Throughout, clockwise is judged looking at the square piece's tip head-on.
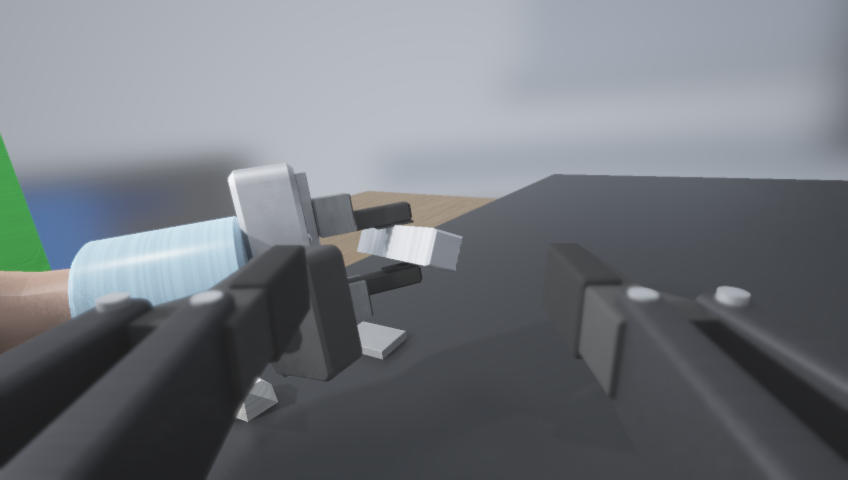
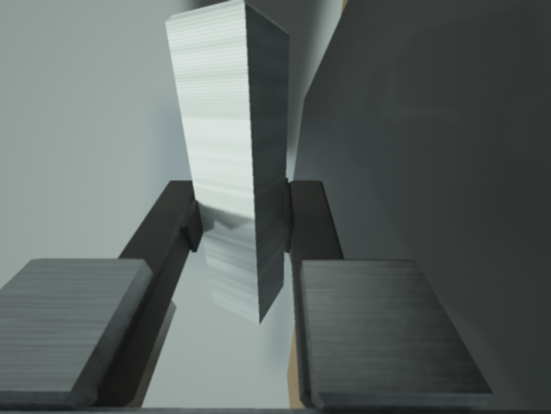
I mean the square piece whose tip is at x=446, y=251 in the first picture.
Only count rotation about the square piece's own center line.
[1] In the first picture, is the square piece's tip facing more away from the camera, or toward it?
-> toward
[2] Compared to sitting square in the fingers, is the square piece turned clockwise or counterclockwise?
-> clockwise
